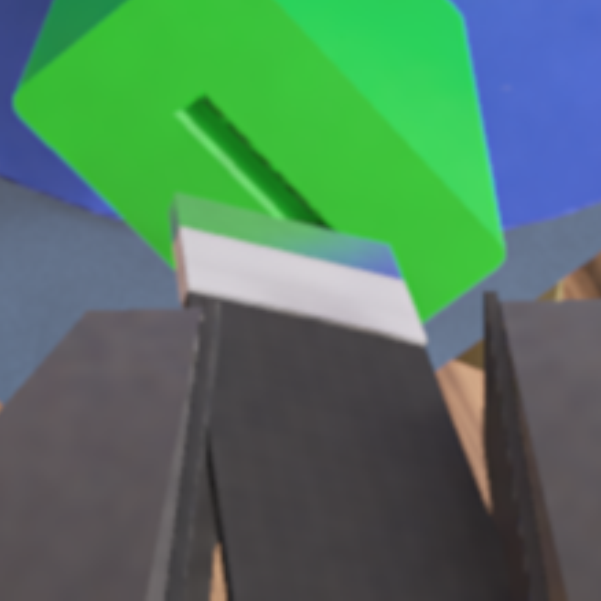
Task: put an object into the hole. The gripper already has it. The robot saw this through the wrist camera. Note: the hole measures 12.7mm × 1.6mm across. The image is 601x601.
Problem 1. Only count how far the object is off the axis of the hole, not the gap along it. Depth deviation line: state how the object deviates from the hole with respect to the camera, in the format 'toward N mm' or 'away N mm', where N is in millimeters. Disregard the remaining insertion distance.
toward 1.5 mm
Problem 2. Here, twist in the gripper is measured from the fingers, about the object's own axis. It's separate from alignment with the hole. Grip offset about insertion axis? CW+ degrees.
+20.6°
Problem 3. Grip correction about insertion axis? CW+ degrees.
-20.6°
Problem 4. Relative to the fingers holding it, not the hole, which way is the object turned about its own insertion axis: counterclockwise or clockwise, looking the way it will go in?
Clockwise
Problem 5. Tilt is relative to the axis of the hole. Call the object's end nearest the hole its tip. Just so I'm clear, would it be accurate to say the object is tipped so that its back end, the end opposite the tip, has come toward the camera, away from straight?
Yes
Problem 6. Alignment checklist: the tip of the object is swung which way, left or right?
left
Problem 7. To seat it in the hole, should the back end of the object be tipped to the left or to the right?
left
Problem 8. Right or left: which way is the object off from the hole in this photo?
It's off to the right.
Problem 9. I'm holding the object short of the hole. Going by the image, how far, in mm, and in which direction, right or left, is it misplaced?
1.1 mm, right
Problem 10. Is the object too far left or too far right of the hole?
right
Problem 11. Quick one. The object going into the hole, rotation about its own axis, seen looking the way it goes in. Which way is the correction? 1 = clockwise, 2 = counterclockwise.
1
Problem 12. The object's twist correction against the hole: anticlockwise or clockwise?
The twist correction is clockwise.
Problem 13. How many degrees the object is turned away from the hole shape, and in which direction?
29.9° counterclockwise
